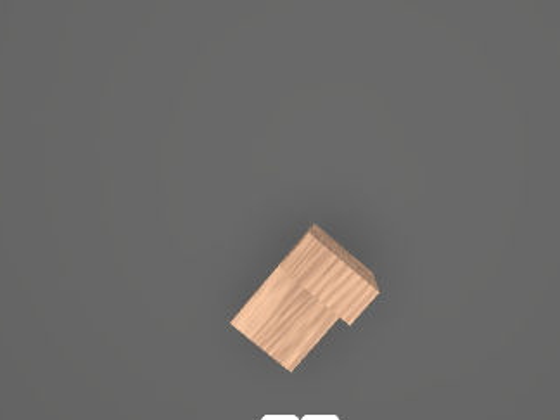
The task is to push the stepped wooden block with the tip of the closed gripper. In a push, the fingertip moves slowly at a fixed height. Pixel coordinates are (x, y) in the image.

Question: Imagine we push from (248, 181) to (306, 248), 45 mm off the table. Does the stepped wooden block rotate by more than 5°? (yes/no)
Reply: yes
